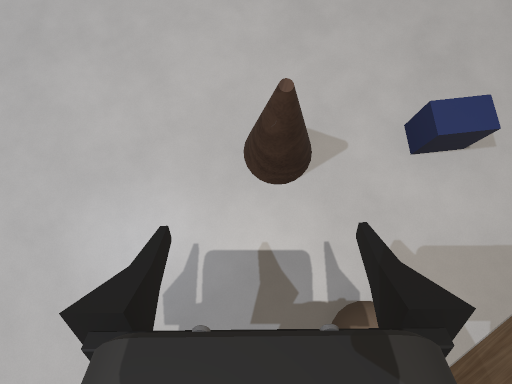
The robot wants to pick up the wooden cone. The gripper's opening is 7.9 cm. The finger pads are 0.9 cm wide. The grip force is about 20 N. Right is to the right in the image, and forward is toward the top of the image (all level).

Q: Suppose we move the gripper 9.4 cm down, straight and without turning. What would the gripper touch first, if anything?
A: The table

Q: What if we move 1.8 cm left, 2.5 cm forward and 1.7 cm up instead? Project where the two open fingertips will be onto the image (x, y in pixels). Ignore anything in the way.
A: [115, 163] and [319, 159]

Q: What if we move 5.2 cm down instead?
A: [196, 239] and [330, 237]

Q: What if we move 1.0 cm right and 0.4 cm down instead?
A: [195, 233] and [377, 230]

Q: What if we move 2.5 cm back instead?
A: [166, 294] and [361, 291]
